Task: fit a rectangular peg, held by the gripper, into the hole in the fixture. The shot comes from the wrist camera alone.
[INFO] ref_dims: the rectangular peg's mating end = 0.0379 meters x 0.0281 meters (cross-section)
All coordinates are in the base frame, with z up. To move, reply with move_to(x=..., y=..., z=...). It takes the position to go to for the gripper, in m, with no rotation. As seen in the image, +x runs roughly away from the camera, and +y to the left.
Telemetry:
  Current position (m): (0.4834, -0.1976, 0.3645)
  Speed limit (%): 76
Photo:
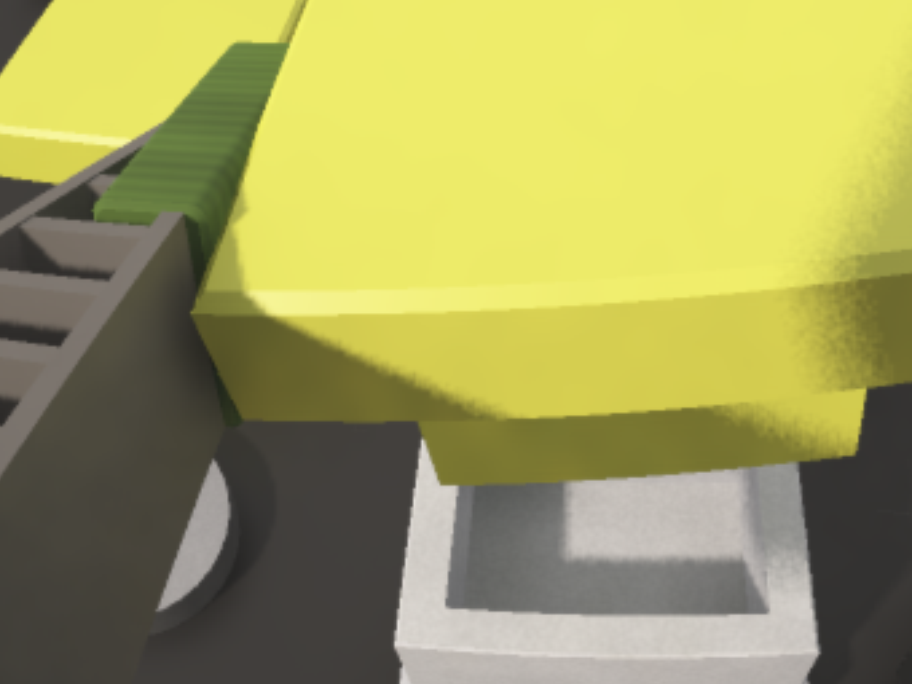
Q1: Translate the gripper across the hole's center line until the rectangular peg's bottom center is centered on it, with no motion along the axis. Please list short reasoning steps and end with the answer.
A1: Now at (0.4834, -0.1976, 0.3645)
Move by (0.0006, 0.0025, 0.0000)
x: 0.4834 + 0.0006 = 0.4840
y: -0.1976 + 0.0025 = -0.1951
z: 0.3645 + 0.0000 = 0.3645
Answer: move_to(x=0.4840, y=-0.1951, z=0.3645)
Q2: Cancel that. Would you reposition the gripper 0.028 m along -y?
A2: move_to(x=0.4834, y=-0.2256, z=0.3645)
